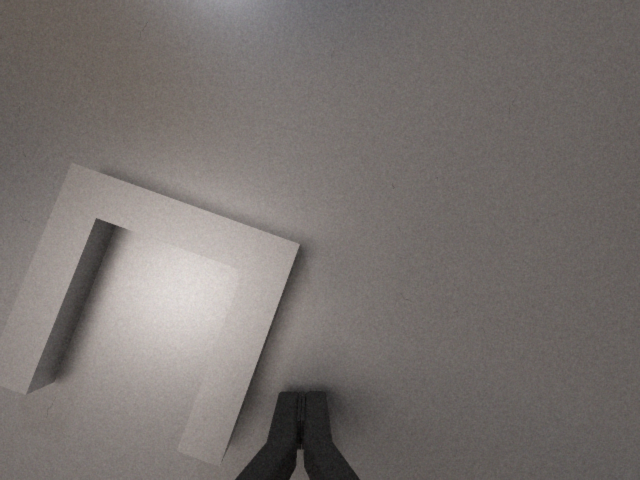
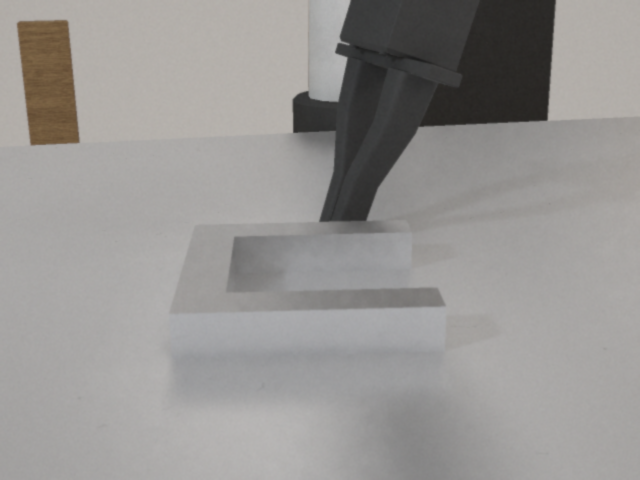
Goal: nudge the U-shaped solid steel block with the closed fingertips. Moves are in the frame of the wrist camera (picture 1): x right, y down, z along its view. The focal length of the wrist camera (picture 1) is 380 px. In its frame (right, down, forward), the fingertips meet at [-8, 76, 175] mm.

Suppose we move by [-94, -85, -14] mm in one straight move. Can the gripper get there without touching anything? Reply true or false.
false

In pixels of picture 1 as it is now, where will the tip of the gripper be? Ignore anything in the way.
[78, 218]

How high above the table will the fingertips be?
23 mm
